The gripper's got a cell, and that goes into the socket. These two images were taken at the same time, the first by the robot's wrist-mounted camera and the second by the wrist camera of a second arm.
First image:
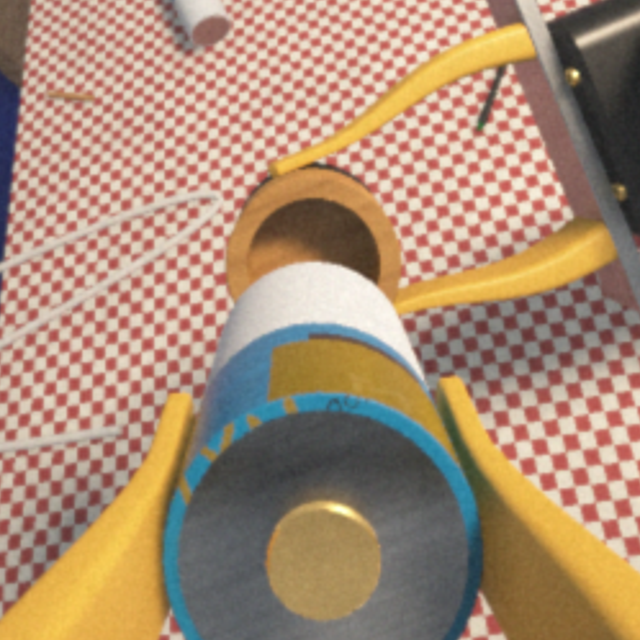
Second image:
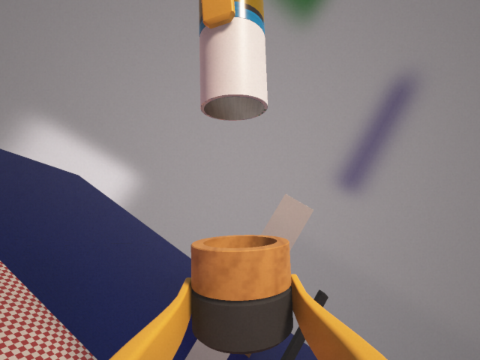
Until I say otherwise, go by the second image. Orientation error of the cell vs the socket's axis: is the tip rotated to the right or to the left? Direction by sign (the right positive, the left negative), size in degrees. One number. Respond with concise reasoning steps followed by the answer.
Tip at (234,109)
30 mm back along its center line: (232,52)
If it were straight, that would be at (232,52)
The difference has a component of 0.0 px to the left
At about 1.98 px/mm, that's 0.0 / 1.98 = 0.0 mm
Its back end leans asin(0.0 / 30) = 0° that way
=> 0

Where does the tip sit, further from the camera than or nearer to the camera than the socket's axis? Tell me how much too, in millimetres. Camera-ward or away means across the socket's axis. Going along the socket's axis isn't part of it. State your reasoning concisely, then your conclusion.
The second image: tip at (234,109), socket at (240,241)
The first image: tip at (312,356), socket at (313,265)
Let g be the gap along the axis, d the offset away from the second image's camera, and s the offset to the right in the second image
s ≈ -1.0 mm
In the second image it looks 62.9 mm out along the axis: 0.99 g + 0.15 d = 62.9
In the first image it looks -1.5 mm across the axis (right is positive): -0.95 d - 0.3 s = -1.5
Solving: g = 63.2 mm, d = 1.9 mm
=> further, 1.9 mm

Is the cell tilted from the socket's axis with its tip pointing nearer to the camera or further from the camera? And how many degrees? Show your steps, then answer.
Tip at (234,109)
30 mm back along its center line: (232,52)
If it were straight, that would be at (232,52)
The difference has a component of 0.0 px further from the camera
At about 1.22 px/mm, that's 0.0 / 1.22 = 0.0 mm
Its back end leans asin(0.0 / 30) = 0° that way
=> 0°

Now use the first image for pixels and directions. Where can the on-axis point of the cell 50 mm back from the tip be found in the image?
(320,501)

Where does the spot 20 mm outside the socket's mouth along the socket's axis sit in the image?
(315,285)

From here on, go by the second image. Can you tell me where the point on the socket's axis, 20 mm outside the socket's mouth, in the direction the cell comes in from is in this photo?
(238,197)

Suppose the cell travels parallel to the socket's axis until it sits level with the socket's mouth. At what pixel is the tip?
(238,240)

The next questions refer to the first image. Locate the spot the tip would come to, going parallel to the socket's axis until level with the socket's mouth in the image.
(308,271)

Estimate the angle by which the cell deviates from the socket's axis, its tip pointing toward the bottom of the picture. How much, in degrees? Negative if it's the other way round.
0
